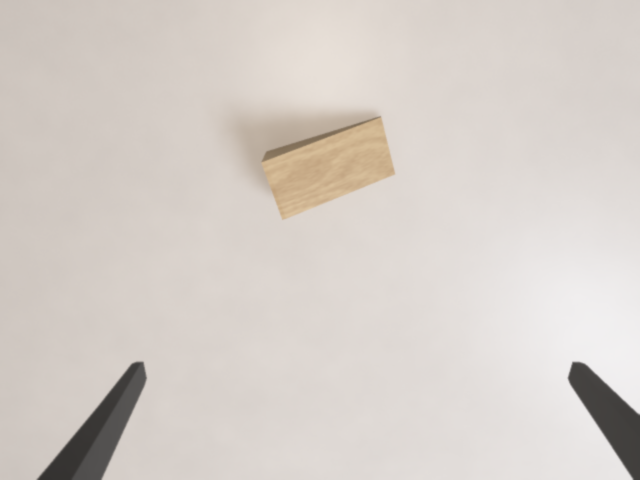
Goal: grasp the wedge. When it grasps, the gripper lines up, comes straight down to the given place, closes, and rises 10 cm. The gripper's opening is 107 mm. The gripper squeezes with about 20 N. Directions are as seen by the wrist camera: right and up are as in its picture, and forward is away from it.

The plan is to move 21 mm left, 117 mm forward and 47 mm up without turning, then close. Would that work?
No
